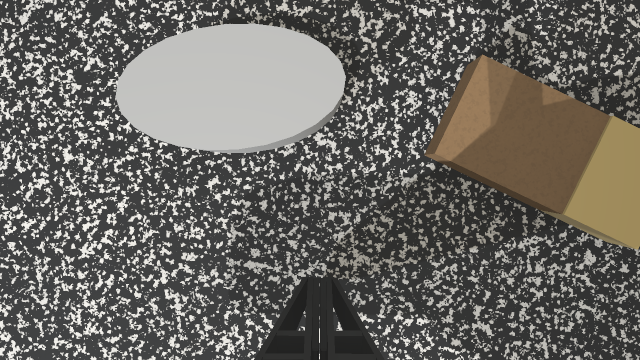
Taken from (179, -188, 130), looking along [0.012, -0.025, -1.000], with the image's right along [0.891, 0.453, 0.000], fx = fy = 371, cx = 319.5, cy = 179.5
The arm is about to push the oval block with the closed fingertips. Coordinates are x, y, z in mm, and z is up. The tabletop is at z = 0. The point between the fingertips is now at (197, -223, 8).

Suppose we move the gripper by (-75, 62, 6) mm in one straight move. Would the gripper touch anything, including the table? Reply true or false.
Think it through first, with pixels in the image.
Path of the gripper's tip: (319, 288) to (196, 9)
Height above the table: 8 mm to 13 mm
After 45 mm, a finger hits the oval block at (246, 150).
Answer: true
